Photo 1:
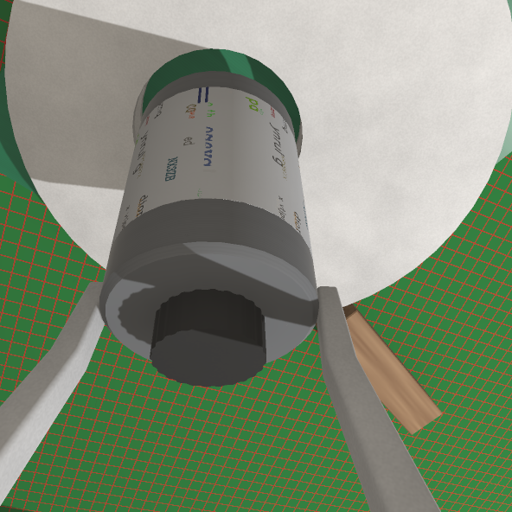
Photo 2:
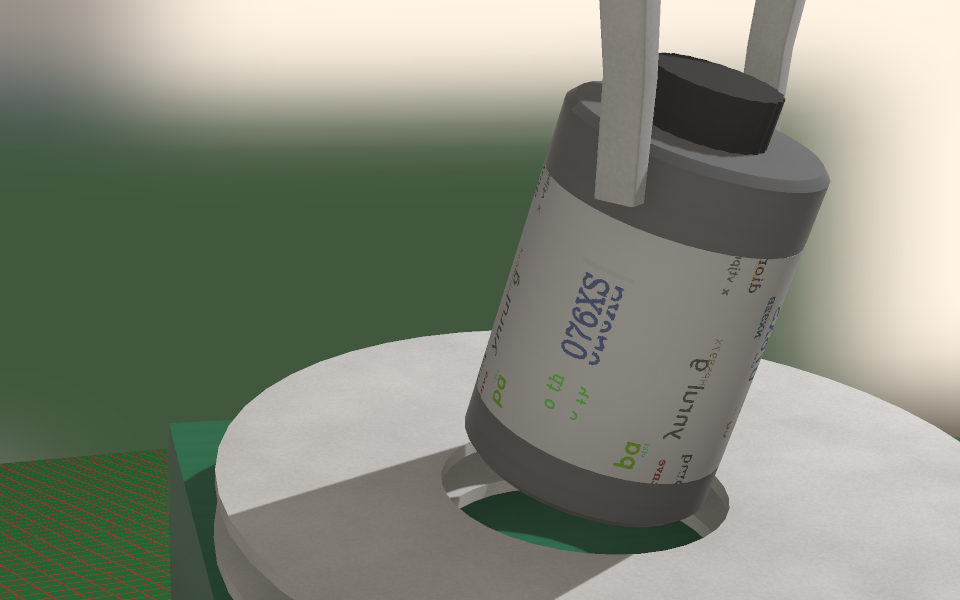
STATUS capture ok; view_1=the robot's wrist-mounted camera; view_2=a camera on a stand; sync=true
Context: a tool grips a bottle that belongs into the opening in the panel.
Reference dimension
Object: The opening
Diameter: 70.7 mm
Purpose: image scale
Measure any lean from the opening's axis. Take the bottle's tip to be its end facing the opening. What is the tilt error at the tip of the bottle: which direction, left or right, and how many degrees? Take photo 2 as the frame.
Left, 12°
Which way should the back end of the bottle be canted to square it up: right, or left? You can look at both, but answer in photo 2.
It should be canted left.
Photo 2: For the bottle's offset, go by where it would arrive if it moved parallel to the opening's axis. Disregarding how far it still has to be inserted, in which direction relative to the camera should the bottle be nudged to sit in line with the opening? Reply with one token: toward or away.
toward
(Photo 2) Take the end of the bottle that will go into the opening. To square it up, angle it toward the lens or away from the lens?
Toward the lens
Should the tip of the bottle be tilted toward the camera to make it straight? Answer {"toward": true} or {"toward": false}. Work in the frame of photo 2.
{"toward": true}
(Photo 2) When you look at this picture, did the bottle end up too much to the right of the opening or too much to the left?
left
